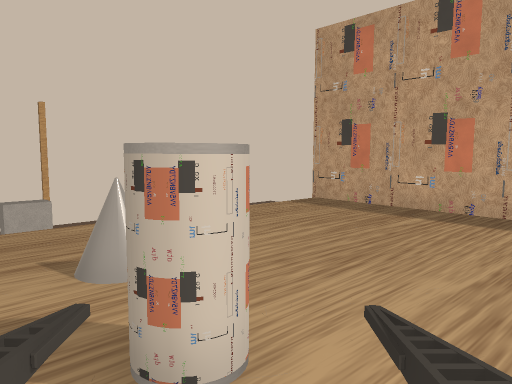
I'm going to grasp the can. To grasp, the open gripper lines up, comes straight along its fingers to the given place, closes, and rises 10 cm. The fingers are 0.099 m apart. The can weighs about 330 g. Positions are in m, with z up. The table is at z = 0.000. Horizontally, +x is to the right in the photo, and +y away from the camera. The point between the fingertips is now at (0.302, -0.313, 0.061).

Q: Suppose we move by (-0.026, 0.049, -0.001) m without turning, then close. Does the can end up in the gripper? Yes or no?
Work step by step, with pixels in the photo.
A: Open fingertips: (80, 270) and (281, 271)
Their height above the table: 0.060 m
Way in: clear.
The fingers overlap it by 0.008 m from their tips.
They only catch its edge, so the first finger pushes it aside.
Answer: No

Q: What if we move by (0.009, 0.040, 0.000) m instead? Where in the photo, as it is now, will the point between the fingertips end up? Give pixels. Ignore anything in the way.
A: (253, 275)

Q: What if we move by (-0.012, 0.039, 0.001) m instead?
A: (207, 272)

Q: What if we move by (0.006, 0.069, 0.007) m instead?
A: (247, 245)

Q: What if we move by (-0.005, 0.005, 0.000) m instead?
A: (214, 305)
